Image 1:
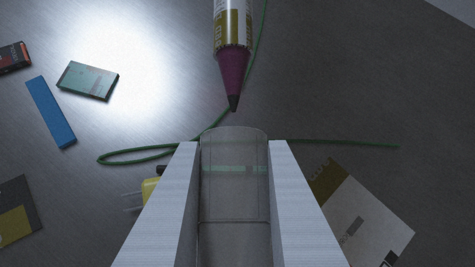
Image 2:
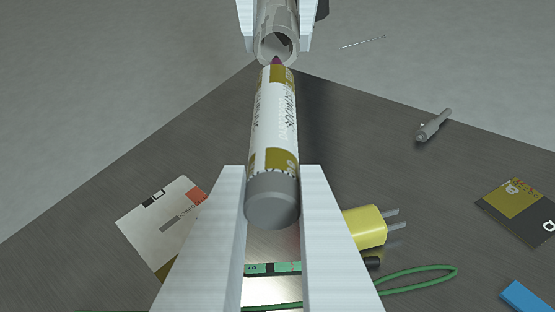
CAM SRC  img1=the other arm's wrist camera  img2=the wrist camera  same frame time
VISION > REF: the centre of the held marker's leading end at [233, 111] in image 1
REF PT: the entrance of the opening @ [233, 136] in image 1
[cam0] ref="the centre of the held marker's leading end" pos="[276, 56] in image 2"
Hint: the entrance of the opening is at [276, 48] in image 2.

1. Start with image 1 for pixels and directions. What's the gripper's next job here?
It's lined up and straight, so slide it straight in.
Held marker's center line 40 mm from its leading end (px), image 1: [233, 21]
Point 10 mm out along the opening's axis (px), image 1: [233, 110]
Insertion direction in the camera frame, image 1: [0.01, 0.95, -0.31]
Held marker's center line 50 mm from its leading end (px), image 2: [274, 115]
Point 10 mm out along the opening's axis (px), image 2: [276, 57]
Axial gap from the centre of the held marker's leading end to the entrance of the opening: 9.7 mm
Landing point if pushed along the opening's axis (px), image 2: [276, 48]
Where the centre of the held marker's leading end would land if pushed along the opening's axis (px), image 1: [233, 136]
